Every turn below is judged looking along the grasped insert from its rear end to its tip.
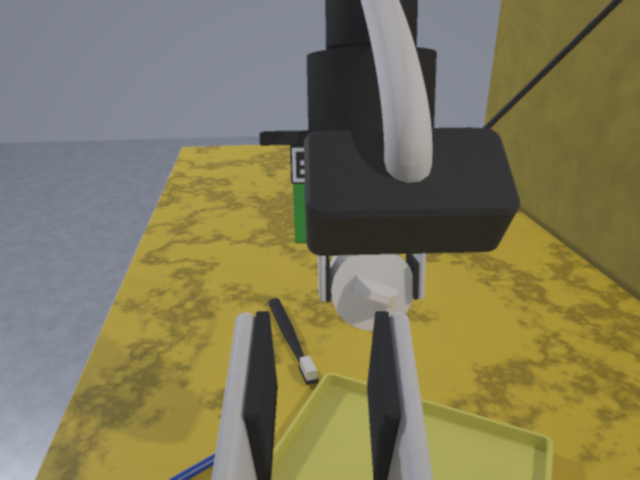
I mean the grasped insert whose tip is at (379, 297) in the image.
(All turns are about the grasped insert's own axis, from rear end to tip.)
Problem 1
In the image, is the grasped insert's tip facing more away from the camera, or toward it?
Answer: toward
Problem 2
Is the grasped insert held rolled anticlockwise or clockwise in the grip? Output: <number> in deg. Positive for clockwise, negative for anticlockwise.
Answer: -22.2
